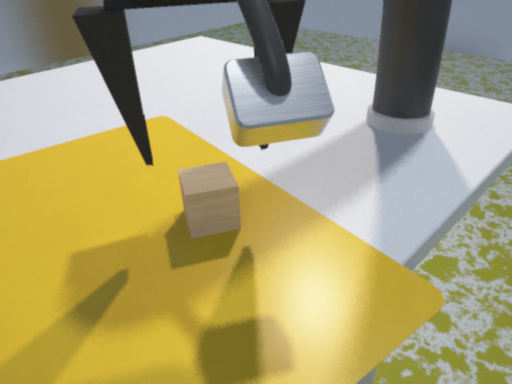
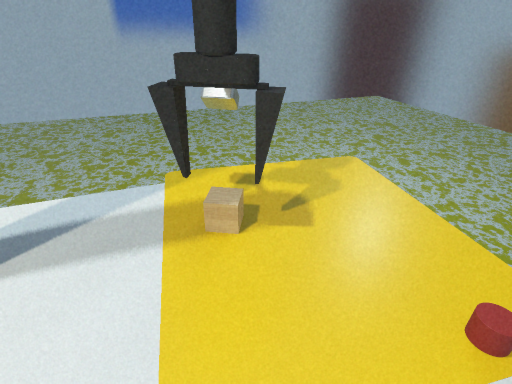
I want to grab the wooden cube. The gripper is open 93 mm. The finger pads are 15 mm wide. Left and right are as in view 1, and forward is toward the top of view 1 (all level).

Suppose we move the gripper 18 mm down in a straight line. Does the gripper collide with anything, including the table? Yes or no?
No
